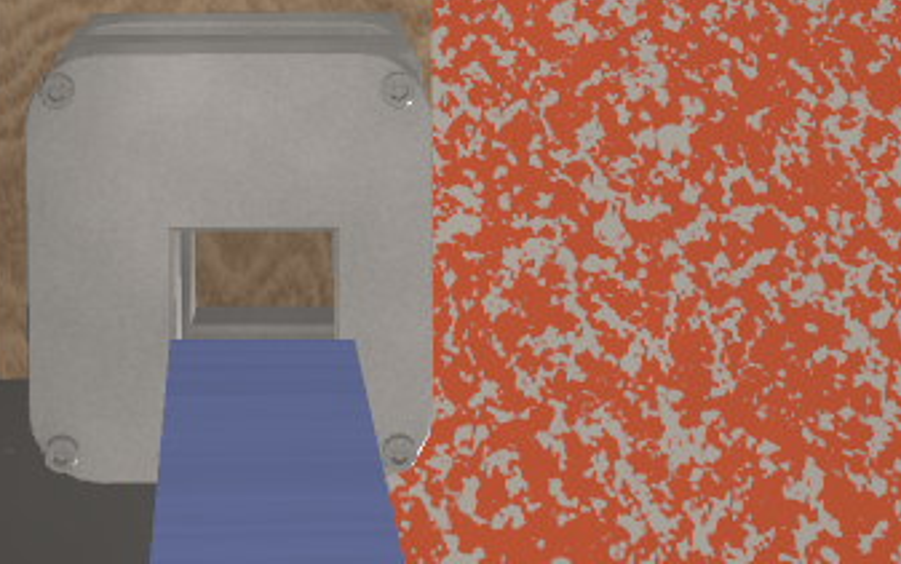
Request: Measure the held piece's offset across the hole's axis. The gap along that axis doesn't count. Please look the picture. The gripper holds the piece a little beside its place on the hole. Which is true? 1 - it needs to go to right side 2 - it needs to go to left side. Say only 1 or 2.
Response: 2
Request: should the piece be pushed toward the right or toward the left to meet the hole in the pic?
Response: toward the left
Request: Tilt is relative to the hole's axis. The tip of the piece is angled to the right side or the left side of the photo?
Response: It is angled to the left side.
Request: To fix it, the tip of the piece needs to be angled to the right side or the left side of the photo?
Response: It needs to be angled to the right side.
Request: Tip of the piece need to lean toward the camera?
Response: Yes
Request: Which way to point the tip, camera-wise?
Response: Toward the camera.
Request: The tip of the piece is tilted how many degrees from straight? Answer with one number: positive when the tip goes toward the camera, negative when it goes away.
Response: -2.1°
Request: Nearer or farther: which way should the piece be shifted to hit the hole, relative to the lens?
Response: Farther
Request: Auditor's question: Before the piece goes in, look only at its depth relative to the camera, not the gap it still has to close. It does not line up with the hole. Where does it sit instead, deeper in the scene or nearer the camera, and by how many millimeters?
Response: Nearer the camera, 4.7 mm
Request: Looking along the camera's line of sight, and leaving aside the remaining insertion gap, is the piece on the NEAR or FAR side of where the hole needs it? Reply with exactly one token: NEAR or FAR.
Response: NEAR
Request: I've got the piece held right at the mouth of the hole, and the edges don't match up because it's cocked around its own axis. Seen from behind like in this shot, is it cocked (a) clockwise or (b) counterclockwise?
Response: a
